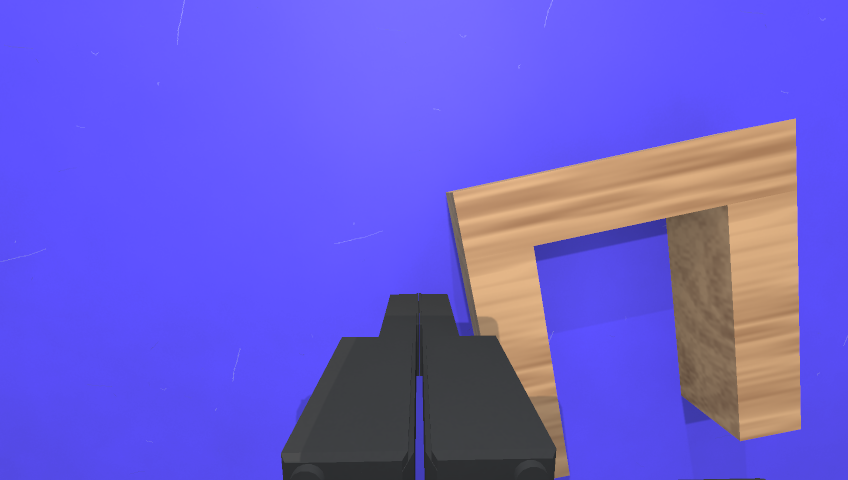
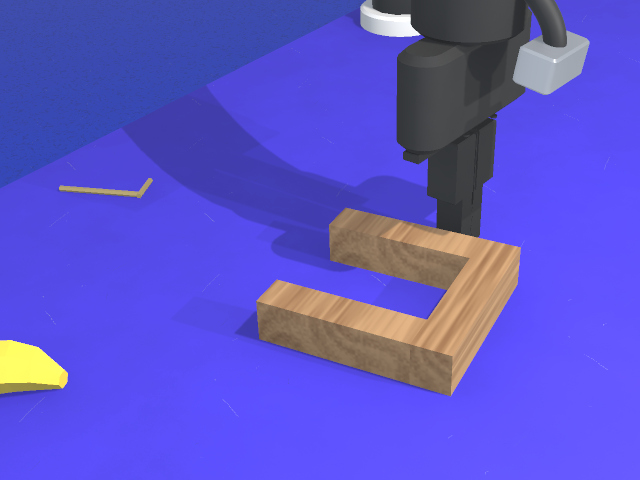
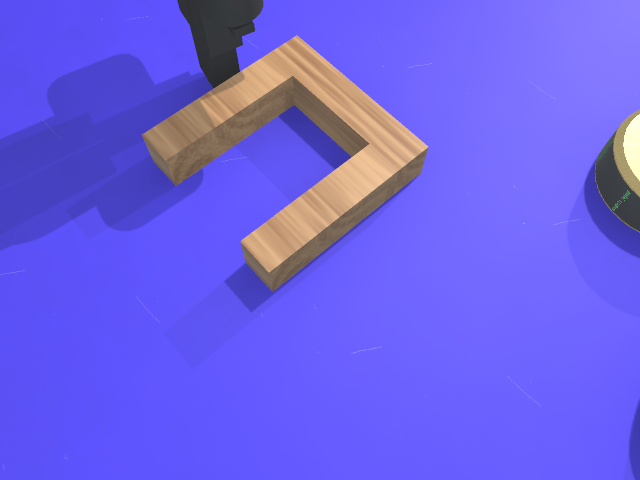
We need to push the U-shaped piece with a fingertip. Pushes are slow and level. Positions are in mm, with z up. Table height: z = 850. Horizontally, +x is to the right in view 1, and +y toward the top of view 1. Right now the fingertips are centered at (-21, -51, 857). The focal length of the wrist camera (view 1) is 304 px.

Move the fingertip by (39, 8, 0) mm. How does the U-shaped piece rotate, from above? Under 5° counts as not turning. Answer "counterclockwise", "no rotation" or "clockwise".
no rotation

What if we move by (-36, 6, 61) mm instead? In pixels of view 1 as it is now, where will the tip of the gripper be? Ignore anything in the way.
(280, 387)
